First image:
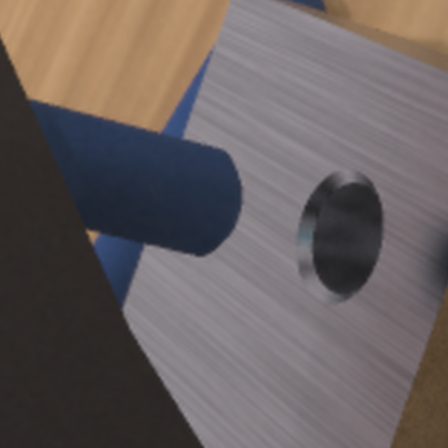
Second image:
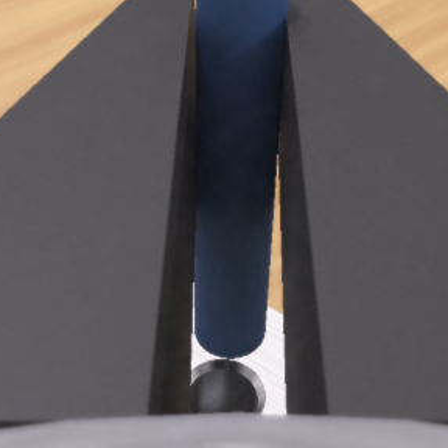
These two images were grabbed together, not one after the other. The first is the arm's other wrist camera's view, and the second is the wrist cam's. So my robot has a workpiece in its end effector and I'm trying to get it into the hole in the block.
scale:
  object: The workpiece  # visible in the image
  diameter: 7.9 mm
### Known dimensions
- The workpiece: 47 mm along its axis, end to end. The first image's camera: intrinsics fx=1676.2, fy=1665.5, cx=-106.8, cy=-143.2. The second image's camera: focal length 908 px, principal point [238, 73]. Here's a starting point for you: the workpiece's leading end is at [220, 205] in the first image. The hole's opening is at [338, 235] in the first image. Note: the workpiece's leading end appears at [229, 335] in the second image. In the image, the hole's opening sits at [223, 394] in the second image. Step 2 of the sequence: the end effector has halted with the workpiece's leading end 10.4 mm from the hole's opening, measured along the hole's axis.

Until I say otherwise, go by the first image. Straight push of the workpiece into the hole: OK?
Not yet. Swing the workpiece's back end 3° toward the viewer, pivoting on its tip. Then guide it straight in.
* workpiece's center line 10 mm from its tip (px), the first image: [97, 174]
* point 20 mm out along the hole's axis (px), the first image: [106, 174]
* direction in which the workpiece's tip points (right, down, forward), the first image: [0.92, 0.28, 0.29]
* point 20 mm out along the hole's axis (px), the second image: [237, 275]
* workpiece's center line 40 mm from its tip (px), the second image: [241, 24]
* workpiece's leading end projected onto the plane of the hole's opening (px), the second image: [223, 394]
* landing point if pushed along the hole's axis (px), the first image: [337, 236]
